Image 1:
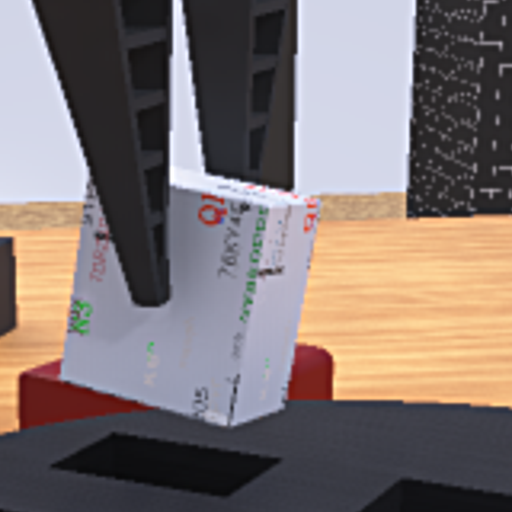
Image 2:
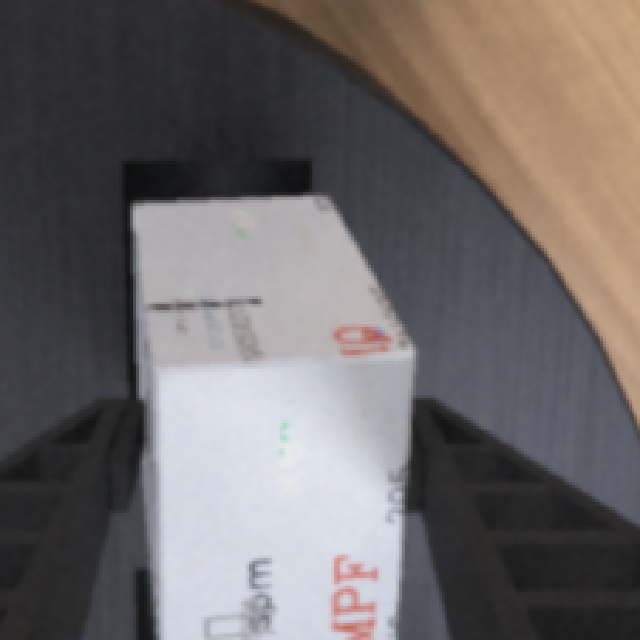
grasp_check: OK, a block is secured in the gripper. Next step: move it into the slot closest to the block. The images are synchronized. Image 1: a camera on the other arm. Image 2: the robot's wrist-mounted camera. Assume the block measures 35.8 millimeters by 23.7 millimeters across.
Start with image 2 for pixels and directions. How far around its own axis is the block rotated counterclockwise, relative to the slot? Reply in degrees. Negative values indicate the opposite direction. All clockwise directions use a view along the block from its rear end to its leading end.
0.0
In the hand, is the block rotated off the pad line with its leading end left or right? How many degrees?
Left, 8.8°
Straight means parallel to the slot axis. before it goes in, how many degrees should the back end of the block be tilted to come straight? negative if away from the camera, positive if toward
+7.0°
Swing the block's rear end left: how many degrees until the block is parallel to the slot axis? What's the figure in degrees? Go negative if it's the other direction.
6.4
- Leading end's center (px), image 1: (172, 395)
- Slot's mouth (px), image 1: (166, 463)
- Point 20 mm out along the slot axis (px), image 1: (166, 360)
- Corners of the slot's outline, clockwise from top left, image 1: (46, 467), (113, 432), (285, 459), (226, 498)
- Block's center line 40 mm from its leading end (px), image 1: (207, 182)
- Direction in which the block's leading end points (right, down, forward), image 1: [-0.16, 0.93, 0.32]
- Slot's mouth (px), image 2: (218, 292)
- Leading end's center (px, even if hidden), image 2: (230, 329)
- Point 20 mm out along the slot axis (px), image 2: (218, 347)
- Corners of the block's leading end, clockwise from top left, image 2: (136, 206), (322, 197), (314, 439), (144, 452)
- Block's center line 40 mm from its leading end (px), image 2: (283, 528)
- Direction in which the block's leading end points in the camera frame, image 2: [-0.15, -0.36, 0.92]
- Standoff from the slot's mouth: 12.9 mm
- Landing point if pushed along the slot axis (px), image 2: (229, 295)
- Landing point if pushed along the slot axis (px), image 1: (172, 461)
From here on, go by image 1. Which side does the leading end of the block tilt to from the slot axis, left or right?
Left
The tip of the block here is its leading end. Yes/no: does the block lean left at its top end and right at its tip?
no
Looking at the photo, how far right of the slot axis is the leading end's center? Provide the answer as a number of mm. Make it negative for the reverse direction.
1.1
